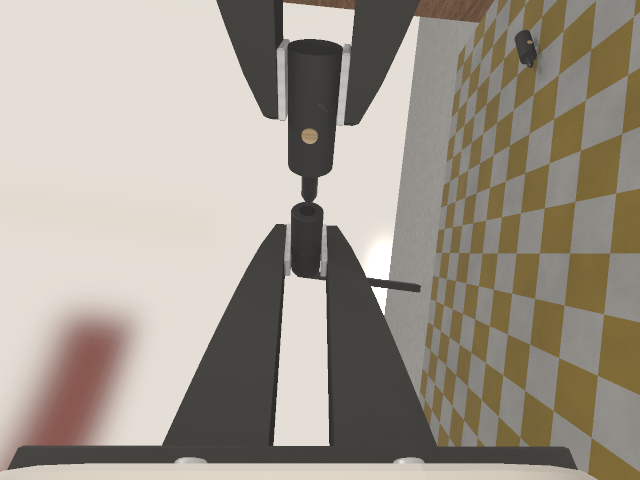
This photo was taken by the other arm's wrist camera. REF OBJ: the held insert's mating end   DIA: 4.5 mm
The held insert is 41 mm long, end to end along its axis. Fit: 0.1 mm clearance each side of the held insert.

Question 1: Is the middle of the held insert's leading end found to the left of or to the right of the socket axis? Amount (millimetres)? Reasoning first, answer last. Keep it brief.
Tip at (308, 201), socket at (307, 210)
Gap along the axis ≈ 1.3 mm
Pushed straight in, it lands at (308, 205)
Its miss has a component of 1.0 px to the right
Scale that way ≈ 3.48 px/mm
Offset = 1.0 / 3.48 = 0.3 mm
=> right, 0.3 mm
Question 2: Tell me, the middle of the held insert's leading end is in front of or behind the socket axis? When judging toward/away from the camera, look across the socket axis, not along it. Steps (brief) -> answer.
Tip at (308, 201), socket at (307, 210)
Gap along the axis ≈ 1.3 mm
Pushed straight in, it lands at (308, 205)
Its miss has a component of 5.4 px away from the viewer
Scale that way ≈ 2.1 px/mm
Offset = 5.4 / 2.1 = 2.6 mm
=> behind
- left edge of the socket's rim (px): (299, 210)
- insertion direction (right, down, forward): [-0.05, 0.74, 0.67]
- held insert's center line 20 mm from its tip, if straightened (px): (311, 136)
